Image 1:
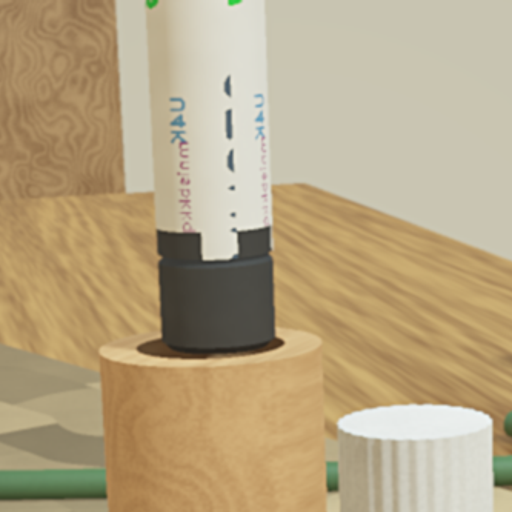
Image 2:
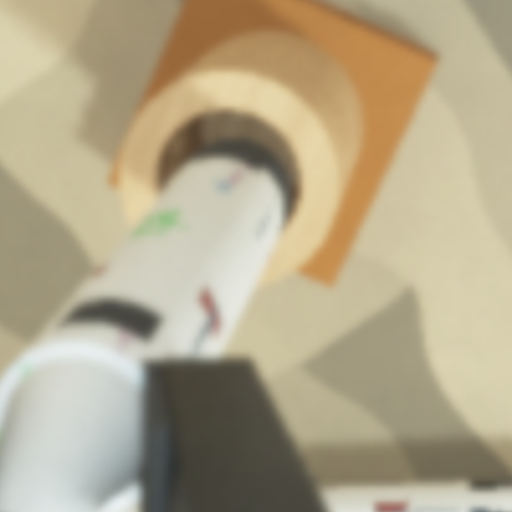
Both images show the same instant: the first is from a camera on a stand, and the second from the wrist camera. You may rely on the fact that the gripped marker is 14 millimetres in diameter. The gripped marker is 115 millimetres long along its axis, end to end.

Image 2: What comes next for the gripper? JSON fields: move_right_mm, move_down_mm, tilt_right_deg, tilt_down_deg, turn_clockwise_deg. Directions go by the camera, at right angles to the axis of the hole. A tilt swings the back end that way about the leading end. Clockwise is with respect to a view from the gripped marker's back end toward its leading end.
{"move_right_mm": -1.1, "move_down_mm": -1.1, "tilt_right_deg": 0, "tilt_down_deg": 0, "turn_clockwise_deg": 0}
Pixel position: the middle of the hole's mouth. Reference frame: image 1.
(210, 345)
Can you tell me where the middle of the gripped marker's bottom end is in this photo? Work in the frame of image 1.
(219, 345)
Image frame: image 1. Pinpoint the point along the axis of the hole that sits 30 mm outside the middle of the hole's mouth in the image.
(199, 97)
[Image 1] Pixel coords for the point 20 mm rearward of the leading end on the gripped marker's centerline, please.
(212, 180)
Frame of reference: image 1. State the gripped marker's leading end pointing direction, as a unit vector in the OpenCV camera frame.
[0.03, 0.97, 0.22]
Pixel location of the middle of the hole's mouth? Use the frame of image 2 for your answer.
(228, 181)
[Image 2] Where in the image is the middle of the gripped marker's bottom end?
(237, 191)
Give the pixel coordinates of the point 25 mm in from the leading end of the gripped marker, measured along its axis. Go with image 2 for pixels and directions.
(205, 239)
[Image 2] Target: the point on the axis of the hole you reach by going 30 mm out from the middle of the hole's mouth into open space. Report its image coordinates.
(187, 239)
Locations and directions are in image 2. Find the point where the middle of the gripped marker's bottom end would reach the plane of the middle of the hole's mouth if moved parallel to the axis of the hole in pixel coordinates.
(237, 191)
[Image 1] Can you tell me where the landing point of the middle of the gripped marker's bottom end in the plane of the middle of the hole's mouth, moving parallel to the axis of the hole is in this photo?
(219, 346)
